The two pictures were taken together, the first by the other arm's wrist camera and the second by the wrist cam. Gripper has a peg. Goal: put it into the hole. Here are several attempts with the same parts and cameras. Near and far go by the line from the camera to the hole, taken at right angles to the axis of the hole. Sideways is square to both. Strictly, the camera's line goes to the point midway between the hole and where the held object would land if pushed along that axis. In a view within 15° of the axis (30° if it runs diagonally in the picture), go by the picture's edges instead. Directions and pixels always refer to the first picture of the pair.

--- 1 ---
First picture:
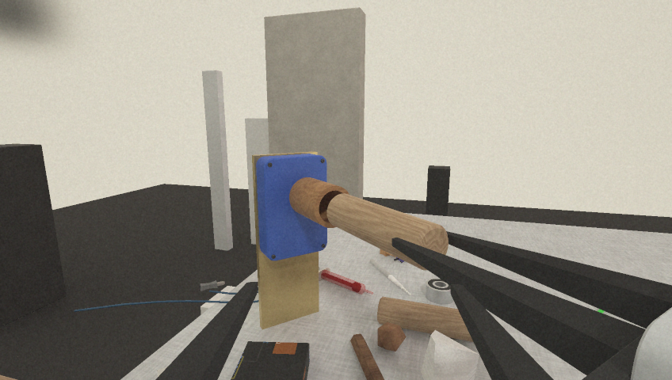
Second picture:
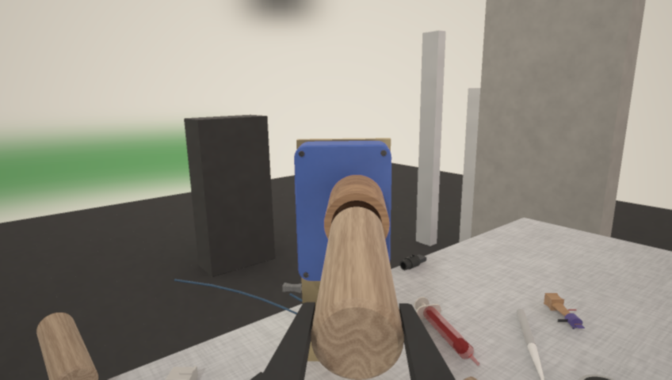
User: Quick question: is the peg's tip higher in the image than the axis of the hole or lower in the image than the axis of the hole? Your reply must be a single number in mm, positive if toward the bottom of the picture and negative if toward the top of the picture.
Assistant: 0
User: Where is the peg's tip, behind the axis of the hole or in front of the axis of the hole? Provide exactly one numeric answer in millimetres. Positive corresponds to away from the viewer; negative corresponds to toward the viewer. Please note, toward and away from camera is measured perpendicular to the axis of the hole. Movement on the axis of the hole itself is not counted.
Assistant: 0
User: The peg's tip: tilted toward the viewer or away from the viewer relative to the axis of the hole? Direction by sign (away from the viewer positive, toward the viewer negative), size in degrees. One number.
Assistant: 0.0
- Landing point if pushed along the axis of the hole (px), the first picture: (333, 207)
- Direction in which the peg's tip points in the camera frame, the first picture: [-0.51, -0.17, 0.84]

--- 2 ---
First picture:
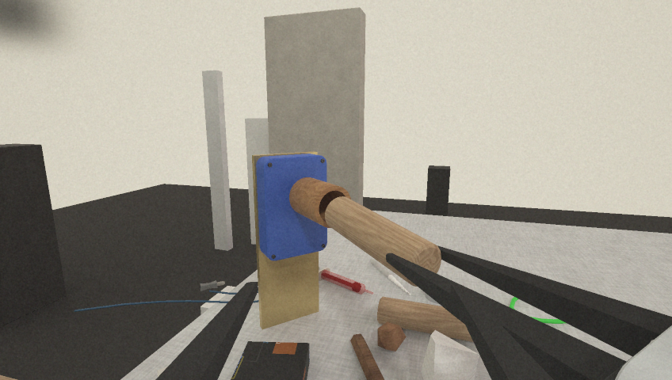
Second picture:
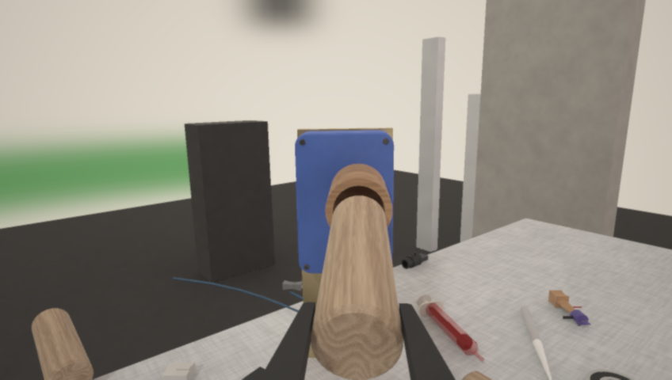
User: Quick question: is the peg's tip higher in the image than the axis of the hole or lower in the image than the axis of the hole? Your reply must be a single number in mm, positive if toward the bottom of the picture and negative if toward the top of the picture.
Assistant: +2
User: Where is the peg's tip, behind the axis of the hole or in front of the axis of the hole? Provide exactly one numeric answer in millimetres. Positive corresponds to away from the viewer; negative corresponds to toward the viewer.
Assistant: +1
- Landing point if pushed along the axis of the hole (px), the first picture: (333, 210)
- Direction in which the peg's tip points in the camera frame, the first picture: [-0.50, -0.26, 0.83]
